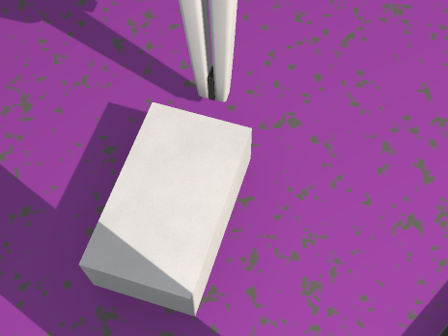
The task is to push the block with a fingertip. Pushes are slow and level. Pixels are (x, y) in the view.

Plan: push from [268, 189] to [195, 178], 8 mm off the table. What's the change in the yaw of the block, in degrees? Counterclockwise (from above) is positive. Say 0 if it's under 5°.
26
